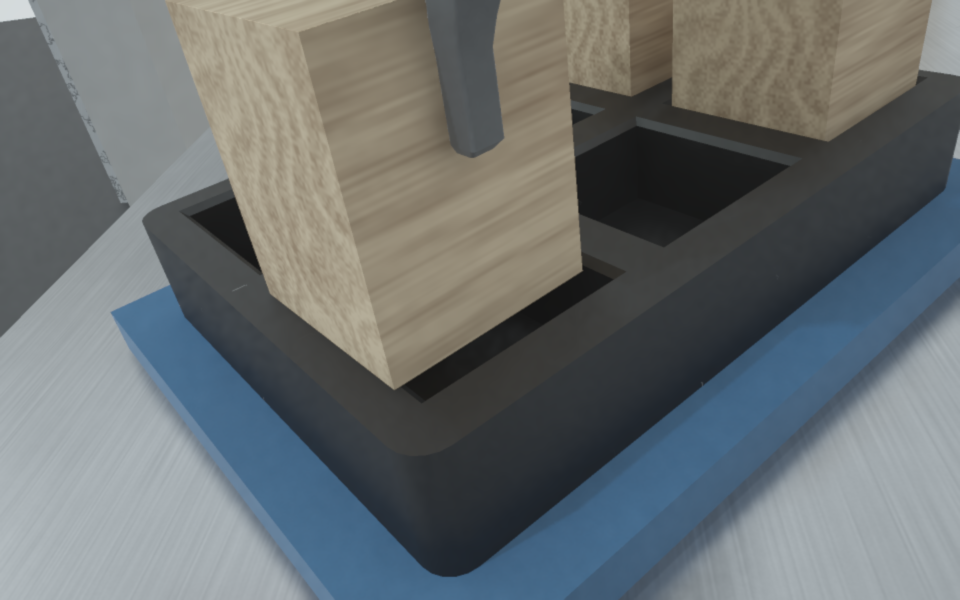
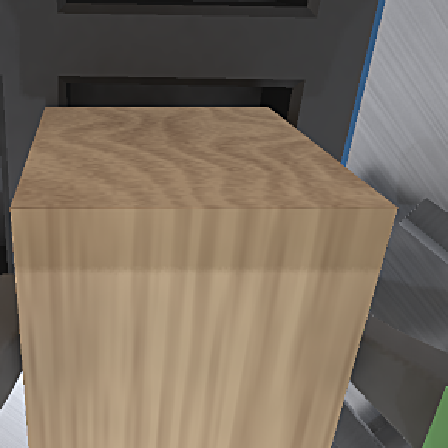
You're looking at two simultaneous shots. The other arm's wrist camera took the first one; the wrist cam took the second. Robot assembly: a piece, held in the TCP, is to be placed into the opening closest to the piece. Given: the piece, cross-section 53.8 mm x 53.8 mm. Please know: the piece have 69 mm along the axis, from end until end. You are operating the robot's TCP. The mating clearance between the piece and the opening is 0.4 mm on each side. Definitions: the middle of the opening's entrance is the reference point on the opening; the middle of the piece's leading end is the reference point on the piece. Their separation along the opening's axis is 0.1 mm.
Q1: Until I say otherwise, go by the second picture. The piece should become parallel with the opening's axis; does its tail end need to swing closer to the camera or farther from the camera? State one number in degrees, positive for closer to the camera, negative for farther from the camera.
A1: 0
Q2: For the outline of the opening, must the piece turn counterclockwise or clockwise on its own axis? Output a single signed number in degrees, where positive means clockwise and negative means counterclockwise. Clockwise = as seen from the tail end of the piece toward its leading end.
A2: 1
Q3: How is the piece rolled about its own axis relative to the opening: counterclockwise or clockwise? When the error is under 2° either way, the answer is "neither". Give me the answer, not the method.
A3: neither
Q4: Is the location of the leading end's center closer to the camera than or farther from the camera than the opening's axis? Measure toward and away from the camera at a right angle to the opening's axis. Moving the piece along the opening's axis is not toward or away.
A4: Farther
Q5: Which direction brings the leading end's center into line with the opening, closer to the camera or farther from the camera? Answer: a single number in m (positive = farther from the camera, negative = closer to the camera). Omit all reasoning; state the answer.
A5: -0.0023
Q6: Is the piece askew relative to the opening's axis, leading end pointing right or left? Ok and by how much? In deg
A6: 0°
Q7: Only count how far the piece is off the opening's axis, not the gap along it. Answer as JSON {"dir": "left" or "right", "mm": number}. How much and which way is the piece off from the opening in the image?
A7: {"dir": "left", "mm": 6.3}
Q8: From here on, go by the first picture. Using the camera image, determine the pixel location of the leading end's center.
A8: [421, 282]
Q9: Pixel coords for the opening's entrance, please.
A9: [448, 283]
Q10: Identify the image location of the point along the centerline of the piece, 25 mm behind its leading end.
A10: [401, 188]
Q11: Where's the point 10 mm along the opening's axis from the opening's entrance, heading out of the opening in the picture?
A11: [441, 246]
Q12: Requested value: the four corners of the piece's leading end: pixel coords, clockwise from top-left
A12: [270, 293], [440, 207], [582, 271], [394, 390]
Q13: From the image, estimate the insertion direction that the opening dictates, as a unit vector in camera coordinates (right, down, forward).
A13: [0.14, 0.82, 0.56]
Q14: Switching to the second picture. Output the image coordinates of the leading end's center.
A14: [150, 212]
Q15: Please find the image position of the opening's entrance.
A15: [171, 196]
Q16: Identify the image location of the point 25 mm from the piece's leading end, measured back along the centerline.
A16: [160, 251]
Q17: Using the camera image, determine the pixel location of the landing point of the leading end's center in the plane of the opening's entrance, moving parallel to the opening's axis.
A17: [150, 211]
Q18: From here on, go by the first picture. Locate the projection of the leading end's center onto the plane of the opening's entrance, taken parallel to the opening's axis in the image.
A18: [421, 283]
